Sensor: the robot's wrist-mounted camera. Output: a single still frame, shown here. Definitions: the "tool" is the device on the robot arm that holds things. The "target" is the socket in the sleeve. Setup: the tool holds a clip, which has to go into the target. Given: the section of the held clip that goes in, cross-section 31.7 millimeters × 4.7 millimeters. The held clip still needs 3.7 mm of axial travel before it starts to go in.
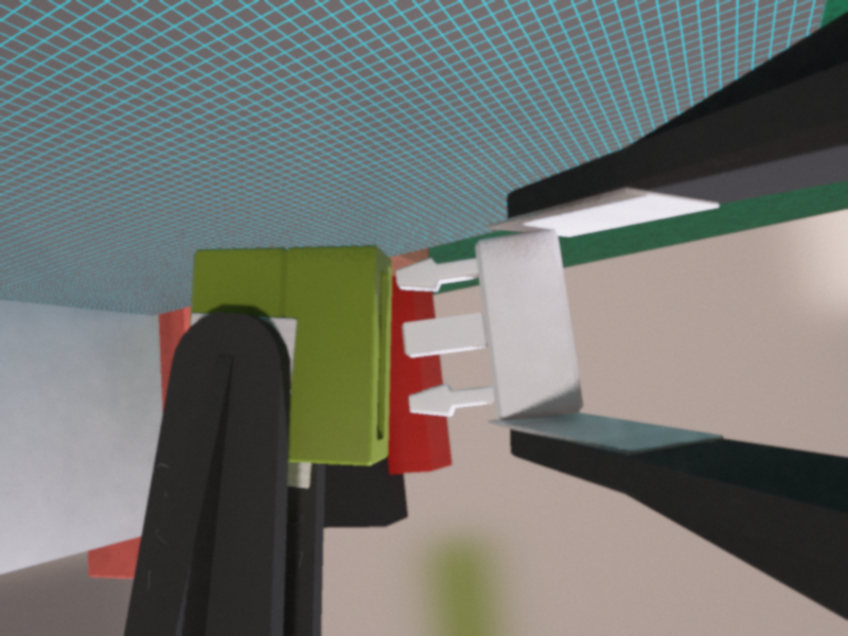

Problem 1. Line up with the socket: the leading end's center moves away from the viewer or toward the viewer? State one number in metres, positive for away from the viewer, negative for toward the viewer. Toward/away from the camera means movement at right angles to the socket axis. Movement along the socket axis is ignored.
-0.0043
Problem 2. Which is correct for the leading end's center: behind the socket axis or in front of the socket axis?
Behind
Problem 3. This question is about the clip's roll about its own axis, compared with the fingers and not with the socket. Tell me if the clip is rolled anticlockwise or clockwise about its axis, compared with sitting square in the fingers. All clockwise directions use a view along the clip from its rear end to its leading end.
Clockwise
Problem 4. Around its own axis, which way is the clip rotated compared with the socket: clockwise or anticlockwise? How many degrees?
Clockwise, 3°
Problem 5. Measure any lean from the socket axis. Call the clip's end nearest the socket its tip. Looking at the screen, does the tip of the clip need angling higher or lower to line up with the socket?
Higher
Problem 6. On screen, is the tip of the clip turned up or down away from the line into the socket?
down
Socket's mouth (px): (382, 354)
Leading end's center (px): (405, 340)
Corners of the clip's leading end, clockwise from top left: (395, 269), (400, 274), (415, 411), (410, 411)
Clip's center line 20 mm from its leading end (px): (504, 327)
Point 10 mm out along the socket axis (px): (433, 354)
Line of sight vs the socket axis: 76°
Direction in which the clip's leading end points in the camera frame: [-0.98, 0.13, 0.15]
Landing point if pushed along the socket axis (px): (387, 340)
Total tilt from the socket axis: 8°
